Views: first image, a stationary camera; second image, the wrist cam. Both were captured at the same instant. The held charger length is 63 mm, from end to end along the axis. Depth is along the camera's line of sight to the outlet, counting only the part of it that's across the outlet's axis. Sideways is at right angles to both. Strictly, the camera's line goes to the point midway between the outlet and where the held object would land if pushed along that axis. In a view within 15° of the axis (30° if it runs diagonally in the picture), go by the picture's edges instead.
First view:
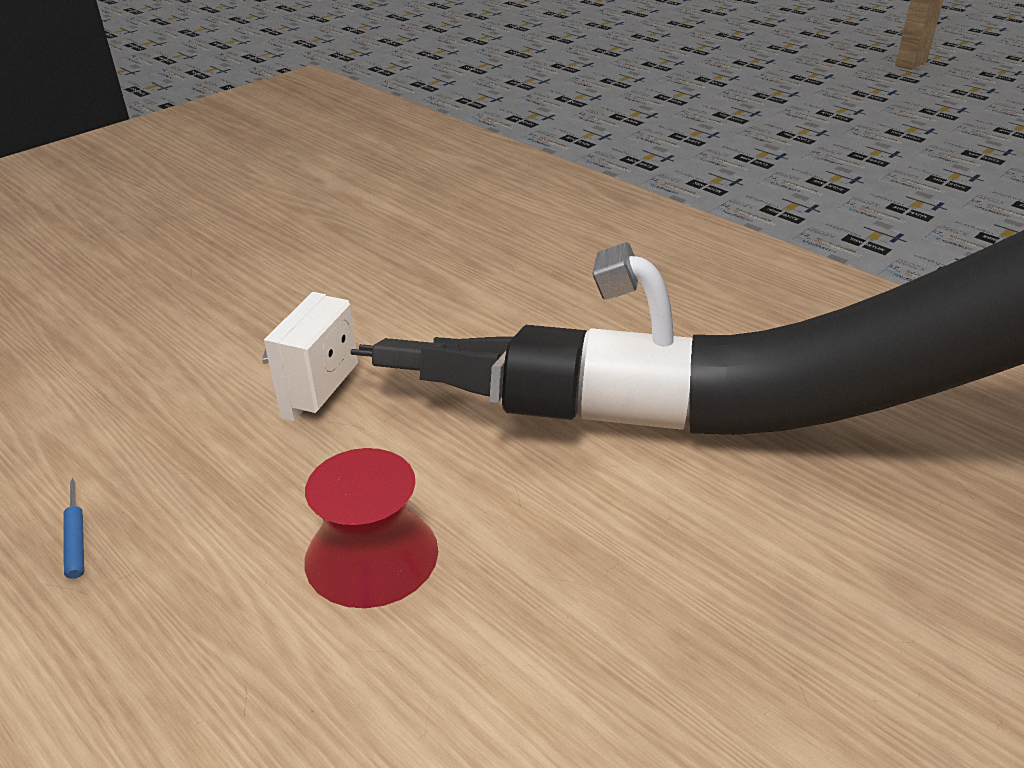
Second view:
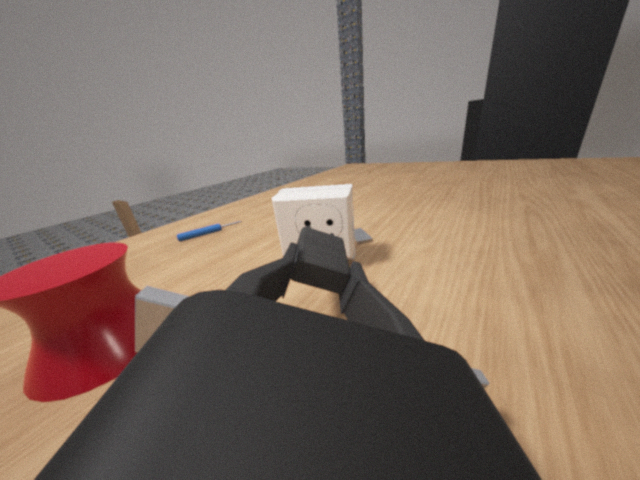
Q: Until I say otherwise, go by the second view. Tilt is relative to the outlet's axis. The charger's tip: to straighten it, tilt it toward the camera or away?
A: Toward, by 5°.

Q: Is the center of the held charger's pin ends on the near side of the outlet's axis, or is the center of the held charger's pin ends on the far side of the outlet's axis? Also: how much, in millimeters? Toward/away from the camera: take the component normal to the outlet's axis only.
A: 0.4 mm to the far side

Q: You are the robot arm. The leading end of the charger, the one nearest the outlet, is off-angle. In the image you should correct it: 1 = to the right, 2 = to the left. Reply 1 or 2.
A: 1

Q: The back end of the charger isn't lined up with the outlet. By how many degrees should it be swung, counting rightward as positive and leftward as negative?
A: -9°

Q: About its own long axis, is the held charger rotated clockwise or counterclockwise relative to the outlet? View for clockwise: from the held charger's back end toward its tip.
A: clockwise

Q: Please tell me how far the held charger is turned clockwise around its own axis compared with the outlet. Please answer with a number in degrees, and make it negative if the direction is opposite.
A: 25

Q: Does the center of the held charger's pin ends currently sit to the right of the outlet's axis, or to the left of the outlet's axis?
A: right

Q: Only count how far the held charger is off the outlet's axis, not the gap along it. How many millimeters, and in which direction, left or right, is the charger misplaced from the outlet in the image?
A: 4.5 mm, right
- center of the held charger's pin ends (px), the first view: (355, 349)
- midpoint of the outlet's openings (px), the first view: (337, 345)
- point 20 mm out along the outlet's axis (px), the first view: (361, 351)
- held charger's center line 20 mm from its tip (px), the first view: (382, 352)
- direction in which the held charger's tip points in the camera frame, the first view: [-0.99, -0.10, 0.13]
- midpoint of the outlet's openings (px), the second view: (318, 222)
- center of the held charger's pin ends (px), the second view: (320, 231)
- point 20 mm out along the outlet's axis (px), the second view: (313, 232)
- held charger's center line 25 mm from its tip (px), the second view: (320, 245)
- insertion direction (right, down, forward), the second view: [0.18, -0.43, 0.89]
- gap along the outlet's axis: 12.5 mm
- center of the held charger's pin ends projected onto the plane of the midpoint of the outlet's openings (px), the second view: (323, 225)
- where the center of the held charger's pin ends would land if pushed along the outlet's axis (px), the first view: (340, 346)

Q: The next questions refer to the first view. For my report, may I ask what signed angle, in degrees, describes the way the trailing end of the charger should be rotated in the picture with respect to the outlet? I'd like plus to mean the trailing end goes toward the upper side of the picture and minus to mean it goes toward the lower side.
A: -6°

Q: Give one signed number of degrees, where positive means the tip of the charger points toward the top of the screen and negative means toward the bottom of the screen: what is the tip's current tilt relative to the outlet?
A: -6

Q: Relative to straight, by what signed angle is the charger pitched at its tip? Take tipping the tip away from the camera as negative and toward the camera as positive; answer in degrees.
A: +9°

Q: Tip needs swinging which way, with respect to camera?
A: Away from the camera.

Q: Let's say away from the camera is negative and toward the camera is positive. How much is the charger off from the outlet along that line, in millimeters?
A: -4.5 mm

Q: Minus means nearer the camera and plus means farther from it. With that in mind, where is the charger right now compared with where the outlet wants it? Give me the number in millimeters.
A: +4.5 mm
